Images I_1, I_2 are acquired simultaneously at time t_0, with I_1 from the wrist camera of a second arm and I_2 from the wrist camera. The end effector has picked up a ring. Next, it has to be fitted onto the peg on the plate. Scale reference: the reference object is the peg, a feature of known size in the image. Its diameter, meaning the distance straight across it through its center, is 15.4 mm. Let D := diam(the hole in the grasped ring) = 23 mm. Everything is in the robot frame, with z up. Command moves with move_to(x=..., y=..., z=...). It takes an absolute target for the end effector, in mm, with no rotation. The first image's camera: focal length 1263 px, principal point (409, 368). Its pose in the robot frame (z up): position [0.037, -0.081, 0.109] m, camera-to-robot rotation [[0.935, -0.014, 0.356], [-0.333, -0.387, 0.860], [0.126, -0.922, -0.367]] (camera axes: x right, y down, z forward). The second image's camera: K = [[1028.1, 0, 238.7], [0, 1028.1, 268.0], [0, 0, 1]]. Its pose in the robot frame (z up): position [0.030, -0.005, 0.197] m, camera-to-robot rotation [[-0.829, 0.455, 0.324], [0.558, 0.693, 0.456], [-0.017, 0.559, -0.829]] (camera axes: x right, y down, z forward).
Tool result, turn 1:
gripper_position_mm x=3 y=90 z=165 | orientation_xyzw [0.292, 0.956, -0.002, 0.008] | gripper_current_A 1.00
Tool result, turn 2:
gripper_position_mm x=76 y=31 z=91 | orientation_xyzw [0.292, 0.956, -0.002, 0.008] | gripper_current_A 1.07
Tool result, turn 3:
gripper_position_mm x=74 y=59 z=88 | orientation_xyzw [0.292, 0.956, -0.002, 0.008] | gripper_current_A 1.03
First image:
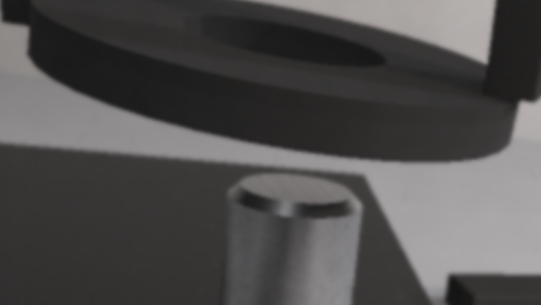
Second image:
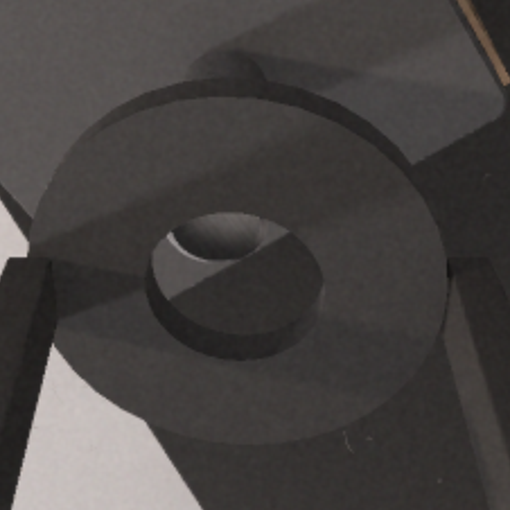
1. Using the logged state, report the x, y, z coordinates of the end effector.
x=74 y=59 z=88
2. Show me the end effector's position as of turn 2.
x=76 y=31 z=91
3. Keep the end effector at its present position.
move_to(x=74, y=59, z=88)
